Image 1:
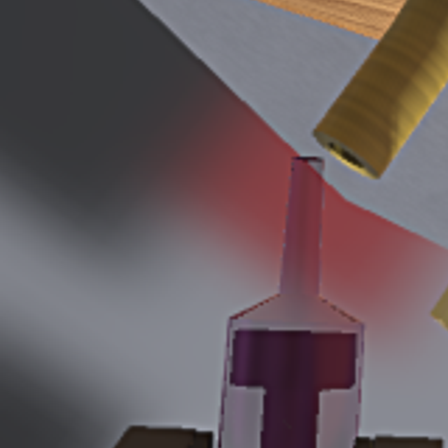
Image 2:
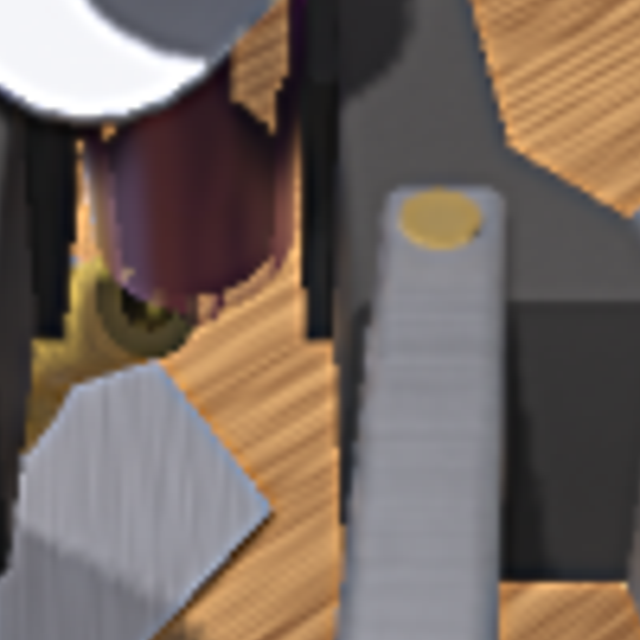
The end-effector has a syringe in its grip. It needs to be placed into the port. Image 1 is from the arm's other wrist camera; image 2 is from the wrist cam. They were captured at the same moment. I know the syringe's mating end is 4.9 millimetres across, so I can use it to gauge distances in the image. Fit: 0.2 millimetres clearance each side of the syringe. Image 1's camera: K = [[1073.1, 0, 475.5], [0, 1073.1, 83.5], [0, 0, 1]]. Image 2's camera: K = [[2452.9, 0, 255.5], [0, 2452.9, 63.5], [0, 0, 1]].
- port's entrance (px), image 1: [345, 155]
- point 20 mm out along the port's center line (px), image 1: [247, 292]
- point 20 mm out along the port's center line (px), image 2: [267, 257]
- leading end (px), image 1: [308, 158]
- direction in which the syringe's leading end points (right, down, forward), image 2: [0.00, 0.45, 0.89]
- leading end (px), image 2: [199, 305]

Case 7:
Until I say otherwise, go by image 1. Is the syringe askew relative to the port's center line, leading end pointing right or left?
left

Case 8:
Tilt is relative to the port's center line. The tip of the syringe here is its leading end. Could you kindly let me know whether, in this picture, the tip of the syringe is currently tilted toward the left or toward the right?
The tip is tilted toward the left.
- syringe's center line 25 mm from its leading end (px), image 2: [192, 186]
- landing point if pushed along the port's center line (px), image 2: [183, 311]
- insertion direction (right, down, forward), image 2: [-0.51, 0.25, 0.82]
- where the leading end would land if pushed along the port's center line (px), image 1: [322, 139]
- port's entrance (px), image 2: [147, 300]

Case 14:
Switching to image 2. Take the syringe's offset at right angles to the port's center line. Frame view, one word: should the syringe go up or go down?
up

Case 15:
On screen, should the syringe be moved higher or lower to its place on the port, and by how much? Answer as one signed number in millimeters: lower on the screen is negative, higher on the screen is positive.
+2 mm
